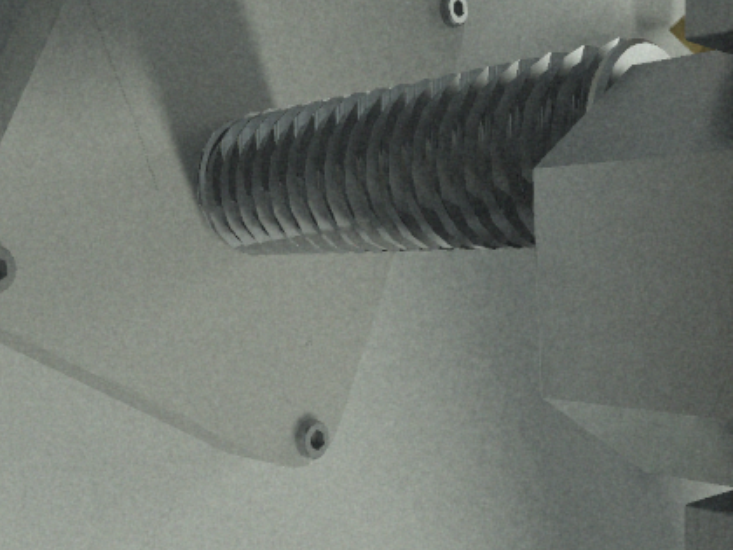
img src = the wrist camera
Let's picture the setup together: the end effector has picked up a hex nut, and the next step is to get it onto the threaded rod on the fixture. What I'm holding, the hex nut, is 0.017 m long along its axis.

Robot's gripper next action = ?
Shift the hex nut 12 mm up in the image and 4 mm away from the camera. Then push it straight on.
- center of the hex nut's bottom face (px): [635, 270]
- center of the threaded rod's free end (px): [651, 141]
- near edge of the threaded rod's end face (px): [599, 140]
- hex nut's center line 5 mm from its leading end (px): [692, 270]
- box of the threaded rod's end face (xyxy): [599, 43, 697, 238]
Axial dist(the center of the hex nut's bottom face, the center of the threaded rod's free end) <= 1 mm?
yes
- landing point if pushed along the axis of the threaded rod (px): [633, 270]
